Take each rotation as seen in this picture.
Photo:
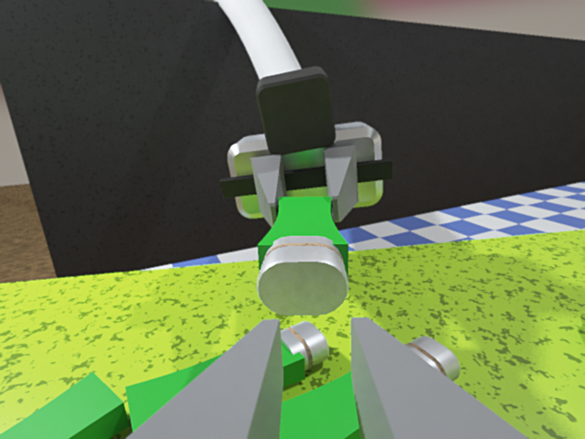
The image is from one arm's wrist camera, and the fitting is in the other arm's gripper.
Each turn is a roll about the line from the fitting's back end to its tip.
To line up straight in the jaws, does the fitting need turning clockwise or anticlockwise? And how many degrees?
anticlockwise, 6 degrees
